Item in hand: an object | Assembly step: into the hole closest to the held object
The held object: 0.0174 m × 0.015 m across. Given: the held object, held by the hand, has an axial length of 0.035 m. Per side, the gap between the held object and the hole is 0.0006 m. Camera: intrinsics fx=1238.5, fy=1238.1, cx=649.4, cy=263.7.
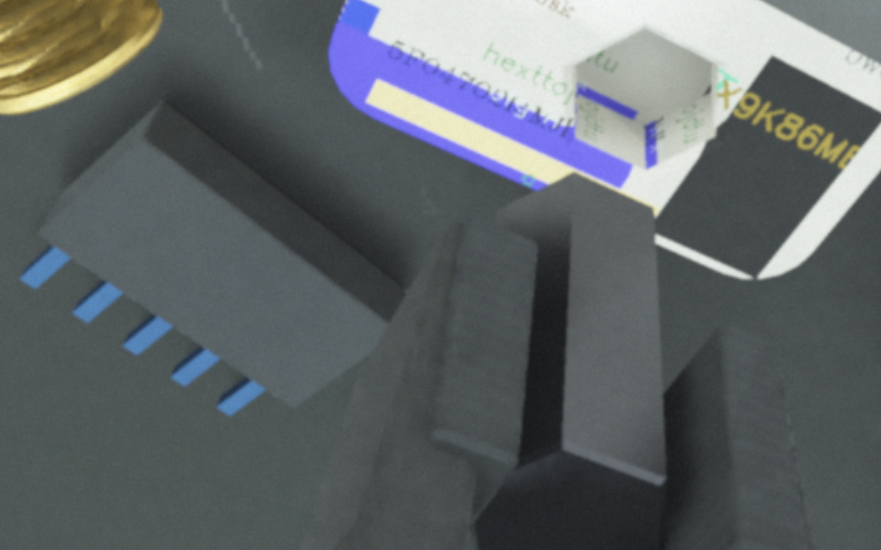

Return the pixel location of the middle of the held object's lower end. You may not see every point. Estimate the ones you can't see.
(577, 241)
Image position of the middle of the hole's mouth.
(645, 106)
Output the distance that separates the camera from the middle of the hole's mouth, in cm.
14.1 cm
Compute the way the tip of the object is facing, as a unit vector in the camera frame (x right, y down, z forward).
[-0.02, -0.62, 0.79]
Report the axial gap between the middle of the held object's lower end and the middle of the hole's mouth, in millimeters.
23.7 mm
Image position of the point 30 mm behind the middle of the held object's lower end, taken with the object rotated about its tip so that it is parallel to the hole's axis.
(567, 472)
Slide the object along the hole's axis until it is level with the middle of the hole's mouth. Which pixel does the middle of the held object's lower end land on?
(583, 114)
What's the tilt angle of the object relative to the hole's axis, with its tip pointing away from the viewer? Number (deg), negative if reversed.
1
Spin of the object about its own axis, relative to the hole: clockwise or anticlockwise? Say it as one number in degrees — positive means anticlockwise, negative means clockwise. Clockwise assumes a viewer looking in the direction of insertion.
0
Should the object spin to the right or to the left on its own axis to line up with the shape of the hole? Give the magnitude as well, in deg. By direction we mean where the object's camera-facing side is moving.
0°
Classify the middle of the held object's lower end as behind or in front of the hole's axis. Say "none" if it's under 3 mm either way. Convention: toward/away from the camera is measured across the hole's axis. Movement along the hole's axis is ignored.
none
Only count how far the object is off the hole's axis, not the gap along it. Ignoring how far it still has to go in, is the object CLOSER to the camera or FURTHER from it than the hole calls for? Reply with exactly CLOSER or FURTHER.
FURTHER
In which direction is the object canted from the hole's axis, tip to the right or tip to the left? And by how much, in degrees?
0°
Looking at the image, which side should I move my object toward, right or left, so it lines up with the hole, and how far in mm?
Right, 7.0 mm
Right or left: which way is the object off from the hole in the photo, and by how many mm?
Left, 7.0 mm
